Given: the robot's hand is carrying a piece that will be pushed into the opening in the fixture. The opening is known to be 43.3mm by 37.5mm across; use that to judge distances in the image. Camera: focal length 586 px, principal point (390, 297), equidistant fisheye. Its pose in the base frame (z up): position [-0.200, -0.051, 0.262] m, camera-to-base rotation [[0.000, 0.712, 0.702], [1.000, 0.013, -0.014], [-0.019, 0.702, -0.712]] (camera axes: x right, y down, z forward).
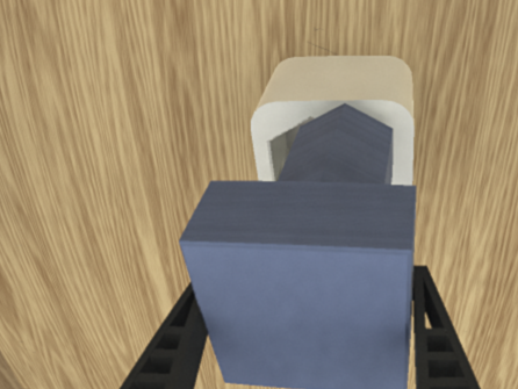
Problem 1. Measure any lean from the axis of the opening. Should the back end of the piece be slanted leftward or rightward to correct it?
It should be slanted rightward.
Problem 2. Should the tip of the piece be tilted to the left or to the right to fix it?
The tip should be tilted to the left.
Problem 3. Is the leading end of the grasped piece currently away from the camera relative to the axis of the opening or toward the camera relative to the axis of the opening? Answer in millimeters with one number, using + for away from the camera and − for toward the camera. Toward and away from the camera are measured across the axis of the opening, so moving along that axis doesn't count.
-15.2
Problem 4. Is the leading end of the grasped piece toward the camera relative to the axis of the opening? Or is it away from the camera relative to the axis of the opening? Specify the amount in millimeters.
Toward, 15.2 mm
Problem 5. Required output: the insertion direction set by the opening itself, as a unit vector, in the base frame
[0.00, 0.00, -1.00]
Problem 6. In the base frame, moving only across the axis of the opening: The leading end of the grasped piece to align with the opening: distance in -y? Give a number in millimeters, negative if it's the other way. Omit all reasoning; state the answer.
14.9
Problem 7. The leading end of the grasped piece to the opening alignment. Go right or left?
Left
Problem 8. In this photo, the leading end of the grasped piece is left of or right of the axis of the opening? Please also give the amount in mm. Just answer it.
Right, 11.8 mm
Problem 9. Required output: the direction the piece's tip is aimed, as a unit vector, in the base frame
[-0.01, 0.06, -1.00]
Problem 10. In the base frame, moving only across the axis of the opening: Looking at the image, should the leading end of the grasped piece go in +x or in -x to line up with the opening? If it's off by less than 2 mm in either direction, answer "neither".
+x
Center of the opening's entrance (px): (315, 163)
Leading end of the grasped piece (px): (347, 150)
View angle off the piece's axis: 32°
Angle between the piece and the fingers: 4°
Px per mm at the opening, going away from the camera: 2.0
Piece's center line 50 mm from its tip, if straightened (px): (335, 226)
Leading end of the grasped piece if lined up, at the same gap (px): (312, 175)
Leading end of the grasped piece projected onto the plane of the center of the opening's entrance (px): (349, 138)
